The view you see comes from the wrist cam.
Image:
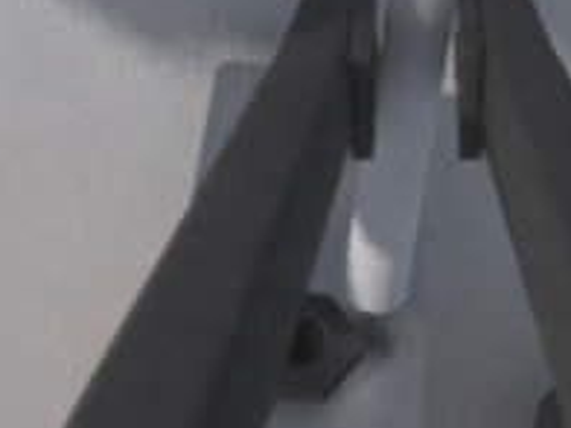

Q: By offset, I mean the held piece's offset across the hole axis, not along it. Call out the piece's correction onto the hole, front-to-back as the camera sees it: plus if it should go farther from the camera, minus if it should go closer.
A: -7.5 mm
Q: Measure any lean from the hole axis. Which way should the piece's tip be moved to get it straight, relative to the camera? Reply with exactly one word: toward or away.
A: away
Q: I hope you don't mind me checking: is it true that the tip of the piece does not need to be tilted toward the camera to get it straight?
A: Yes
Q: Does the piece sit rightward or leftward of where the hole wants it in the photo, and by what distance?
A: Rightward, 8.9 mm
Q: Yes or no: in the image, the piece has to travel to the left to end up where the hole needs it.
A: Yes
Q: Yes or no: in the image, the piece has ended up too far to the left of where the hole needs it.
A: No
